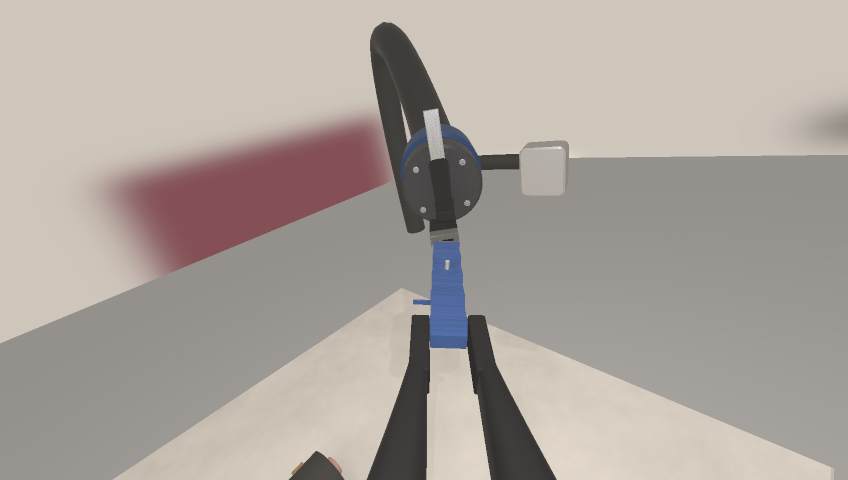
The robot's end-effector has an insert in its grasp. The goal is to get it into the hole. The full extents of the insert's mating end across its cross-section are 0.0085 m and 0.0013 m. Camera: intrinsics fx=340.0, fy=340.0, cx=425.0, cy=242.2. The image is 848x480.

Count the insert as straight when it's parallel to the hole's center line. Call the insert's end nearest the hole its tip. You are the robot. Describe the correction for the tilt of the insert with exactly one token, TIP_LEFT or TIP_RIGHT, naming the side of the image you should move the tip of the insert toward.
TIP_LEFT

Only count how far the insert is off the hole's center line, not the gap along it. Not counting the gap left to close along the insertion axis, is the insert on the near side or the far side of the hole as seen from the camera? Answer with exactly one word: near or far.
near

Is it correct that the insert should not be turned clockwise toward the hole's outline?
Yes

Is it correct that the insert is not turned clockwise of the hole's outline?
No

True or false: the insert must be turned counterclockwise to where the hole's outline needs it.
True
